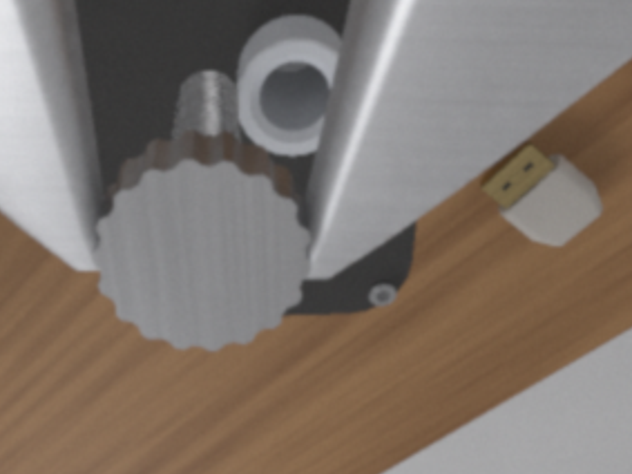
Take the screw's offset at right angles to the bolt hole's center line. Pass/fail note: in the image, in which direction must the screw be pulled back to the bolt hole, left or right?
Right
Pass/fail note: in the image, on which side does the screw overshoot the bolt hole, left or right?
Left
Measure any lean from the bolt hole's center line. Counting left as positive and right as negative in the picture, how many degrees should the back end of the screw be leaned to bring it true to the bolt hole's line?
2.6°
